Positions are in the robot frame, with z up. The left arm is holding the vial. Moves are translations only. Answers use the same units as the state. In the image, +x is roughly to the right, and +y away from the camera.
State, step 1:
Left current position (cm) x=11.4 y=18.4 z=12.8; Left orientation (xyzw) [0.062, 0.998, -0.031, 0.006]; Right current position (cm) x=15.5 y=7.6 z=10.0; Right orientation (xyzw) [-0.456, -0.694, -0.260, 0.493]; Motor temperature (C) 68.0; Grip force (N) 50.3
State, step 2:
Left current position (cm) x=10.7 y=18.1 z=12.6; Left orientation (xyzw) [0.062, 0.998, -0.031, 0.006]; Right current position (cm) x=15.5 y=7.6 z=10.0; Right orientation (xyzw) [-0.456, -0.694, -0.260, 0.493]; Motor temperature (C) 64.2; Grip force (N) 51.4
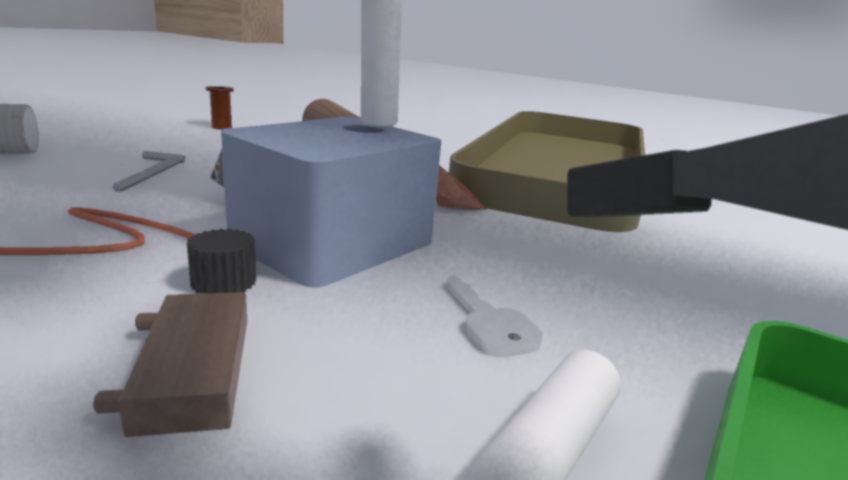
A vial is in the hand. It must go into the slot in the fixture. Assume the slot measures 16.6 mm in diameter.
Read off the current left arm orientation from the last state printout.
[0.062, 0.998, -0.031, 0.006]
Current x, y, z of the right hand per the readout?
x=15.5 y=7.6 z=10.0
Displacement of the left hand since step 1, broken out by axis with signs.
x=-0.7 y=-0.3 z=-0.2
